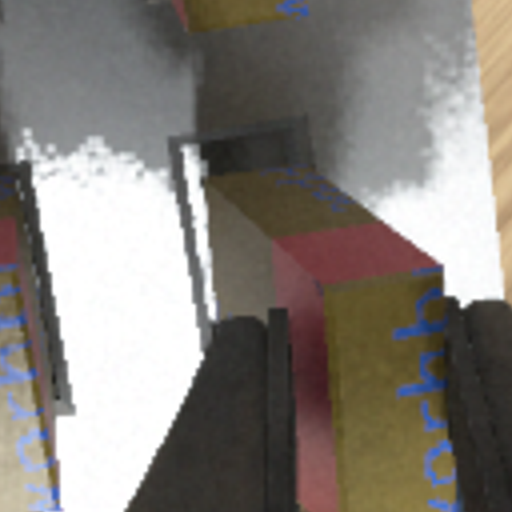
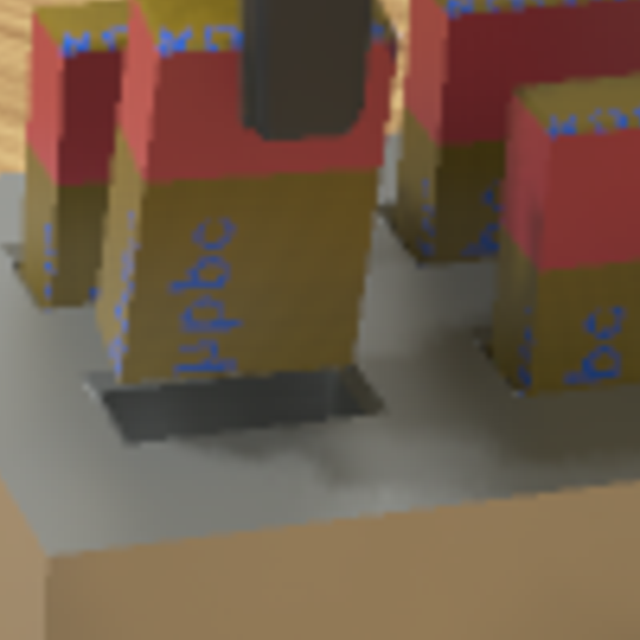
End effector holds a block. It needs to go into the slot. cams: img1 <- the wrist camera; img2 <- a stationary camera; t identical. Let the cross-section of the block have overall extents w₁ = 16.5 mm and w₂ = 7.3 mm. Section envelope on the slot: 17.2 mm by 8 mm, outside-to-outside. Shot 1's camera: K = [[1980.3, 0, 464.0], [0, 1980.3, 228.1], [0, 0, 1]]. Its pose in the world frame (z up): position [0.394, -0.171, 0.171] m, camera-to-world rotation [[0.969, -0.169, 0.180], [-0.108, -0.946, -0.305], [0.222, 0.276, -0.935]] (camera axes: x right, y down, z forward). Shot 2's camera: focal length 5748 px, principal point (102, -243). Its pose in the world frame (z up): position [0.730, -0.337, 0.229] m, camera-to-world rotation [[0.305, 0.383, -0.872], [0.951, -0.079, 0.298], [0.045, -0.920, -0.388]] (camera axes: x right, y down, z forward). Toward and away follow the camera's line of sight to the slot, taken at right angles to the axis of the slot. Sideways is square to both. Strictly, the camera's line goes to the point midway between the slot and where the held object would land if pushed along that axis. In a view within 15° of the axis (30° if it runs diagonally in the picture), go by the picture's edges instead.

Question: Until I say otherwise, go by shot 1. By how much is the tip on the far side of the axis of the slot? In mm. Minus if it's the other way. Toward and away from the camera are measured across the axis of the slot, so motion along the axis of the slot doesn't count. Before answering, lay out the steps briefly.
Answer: Shot 1: tip at (261, 282), slot at (256, 254)
Shot 2: tip at (223, 347), slot at (234, 393)
Let g be the gap along the axis, d the offset away from shot 1's camera, and s the offset to the right in shot 1
s ≈ -0.4 mm
In shot 1 it looks 1.9 mm out along the axis: 0.31 g + 0.95 d = 1.9
In shot 2 it looks 3.1 mm out along the axis: 0.87 g - 0.28 d - 0.4 s = 3.1
Solving: g = 3.6 mm, d = 0.8 mm
Answer: 0.8
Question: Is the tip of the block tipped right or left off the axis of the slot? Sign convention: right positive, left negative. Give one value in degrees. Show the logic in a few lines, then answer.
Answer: Tip at (261, 282)
20 mm back along its center line: (351, 370)
If it were straight, that would be at (303, 381)
The difference has a component of 48.9 px right
At about 16.48 px/mm, that's 48.9 / 16.48 = 3.0 mm
Its back end leans asin(3.0 / 20) = 9° that way, so its tip points left
Answer: -9
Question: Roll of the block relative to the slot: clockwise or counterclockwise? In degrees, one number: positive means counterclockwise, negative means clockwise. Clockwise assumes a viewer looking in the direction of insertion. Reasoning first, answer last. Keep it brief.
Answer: Across its tip, its midline runs from (217, 289) to (305, 275)
Matched to the slot, that would run from (218, 292) to (305, 272)
So it's rolled about 4° clockwise
Answer: -4
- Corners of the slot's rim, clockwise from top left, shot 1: (183, 149), (295, 130), (327, 355), (219, 375)
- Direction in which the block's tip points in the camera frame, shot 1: [-0.37, -0.24, 0.90]
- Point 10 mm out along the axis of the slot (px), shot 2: (242, 264)
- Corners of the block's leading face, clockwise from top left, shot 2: (102, 326), (319, 311), (344, 367), (124, 383)
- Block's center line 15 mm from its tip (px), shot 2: (246, 168)
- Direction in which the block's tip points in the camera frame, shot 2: [-0.09, 0.85, 0.52]
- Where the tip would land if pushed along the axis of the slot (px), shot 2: (220, 393)
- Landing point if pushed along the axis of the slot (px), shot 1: (255, 267)
